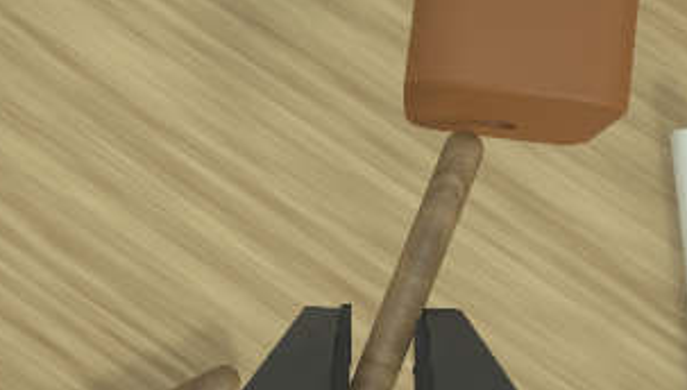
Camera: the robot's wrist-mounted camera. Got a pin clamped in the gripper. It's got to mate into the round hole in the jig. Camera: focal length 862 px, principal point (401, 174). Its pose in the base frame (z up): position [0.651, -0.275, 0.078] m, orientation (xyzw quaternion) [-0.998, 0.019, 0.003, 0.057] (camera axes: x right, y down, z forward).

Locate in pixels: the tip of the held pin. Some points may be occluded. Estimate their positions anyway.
(470, 132)
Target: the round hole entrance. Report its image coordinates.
(494, 124)
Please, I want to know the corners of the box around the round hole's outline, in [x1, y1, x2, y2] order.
[471, 119, 517, 129]
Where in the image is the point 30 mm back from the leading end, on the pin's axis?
(387, 344)
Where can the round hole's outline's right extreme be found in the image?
(517, 127)
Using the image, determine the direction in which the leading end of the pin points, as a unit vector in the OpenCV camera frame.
[0.37, -0.92, 0.10]
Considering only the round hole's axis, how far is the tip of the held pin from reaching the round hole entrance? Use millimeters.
1 mm
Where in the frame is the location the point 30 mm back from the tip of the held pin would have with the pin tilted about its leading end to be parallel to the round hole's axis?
(444, 359)
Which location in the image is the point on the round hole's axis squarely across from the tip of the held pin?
(493, 134)
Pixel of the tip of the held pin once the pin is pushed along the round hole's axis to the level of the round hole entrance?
(472, 121)
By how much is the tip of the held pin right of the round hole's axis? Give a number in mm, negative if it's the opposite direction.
-3
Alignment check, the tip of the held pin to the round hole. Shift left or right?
Right
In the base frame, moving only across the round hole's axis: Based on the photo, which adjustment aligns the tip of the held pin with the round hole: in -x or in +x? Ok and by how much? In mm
+x, 3 mm
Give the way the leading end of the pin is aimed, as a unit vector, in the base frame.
[0.40, 0.92, 0.00]
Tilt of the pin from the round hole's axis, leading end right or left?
Right
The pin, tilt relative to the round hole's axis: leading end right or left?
Right
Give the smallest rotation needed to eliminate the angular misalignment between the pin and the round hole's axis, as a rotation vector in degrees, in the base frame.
[0, 0, 15]
